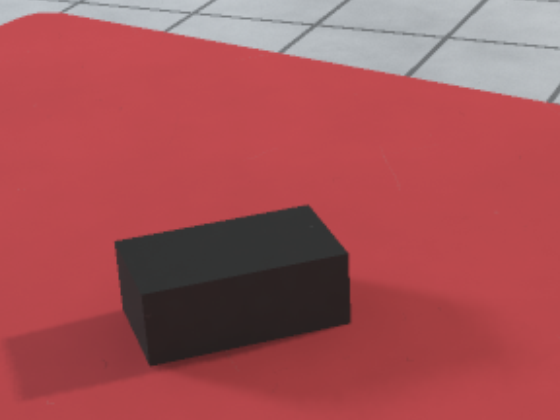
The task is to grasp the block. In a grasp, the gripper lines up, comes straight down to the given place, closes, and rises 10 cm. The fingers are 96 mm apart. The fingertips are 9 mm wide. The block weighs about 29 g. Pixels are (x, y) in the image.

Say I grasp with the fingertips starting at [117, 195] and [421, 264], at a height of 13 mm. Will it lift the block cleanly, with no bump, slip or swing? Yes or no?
No
